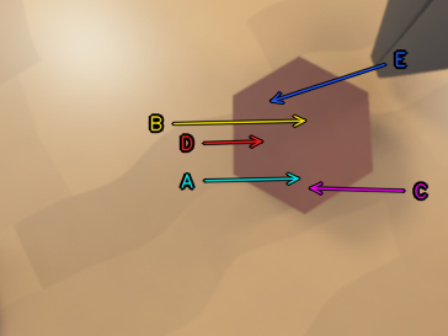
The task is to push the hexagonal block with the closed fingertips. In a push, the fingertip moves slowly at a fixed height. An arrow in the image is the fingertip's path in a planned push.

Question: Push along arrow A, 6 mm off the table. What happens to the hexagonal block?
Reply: It slides, and turns counterclockwise by about 30° (seen from above).
